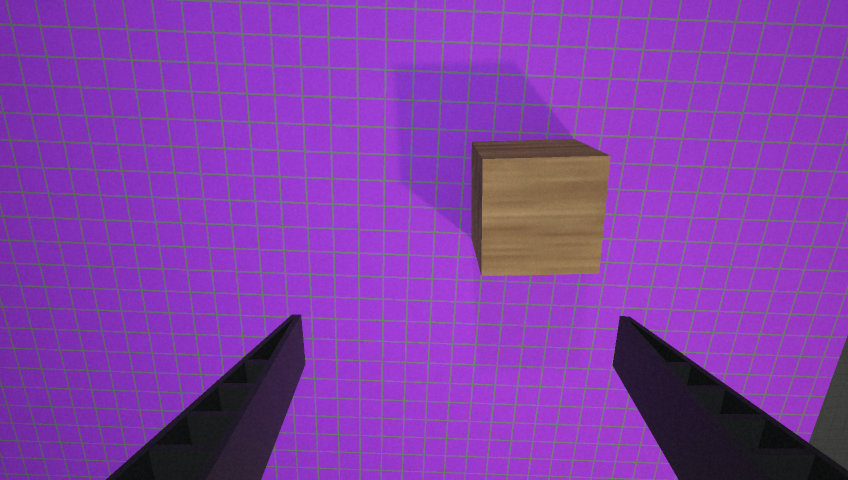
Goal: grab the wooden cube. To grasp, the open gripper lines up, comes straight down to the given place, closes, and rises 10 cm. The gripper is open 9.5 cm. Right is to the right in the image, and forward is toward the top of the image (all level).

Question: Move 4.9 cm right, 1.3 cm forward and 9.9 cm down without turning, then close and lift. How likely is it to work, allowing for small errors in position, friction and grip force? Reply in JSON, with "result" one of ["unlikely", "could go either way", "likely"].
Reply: {"result": "could go either way"}

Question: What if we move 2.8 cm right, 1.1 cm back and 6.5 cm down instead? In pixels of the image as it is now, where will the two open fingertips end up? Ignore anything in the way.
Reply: (404, 283) and (622, 284)

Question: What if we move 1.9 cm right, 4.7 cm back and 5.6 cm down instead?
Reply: (385, 367) and (599, 368)

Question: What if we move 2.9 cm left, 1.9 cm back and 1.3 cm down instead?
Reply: (233, 369) and (510, 370)
